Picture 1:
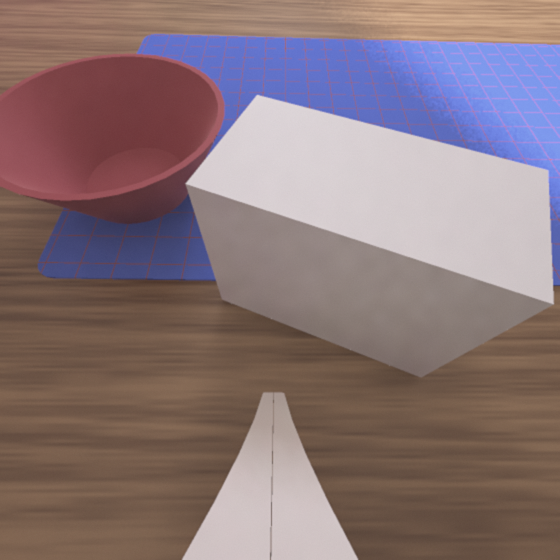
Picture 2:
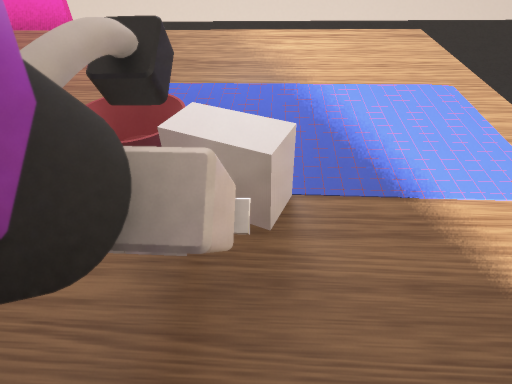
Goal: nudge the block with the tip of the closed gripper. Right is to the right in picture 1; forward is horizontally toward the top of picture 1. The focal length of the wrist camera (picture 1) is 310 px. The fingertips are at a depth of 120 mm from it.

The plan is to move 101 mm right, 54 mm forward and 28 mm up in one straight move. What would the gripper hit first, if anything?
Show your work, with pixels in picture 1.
Path of the gripper's tip: [273, 400] to [526, 247]
Height above the table: 15 mm to 43 mm
After 45 mm, a finger hits the block at [380, 333].
Answer: The block

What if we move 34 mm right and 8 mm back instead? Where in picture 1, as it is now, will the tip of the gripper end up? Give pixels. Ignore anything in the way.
[364, 424]
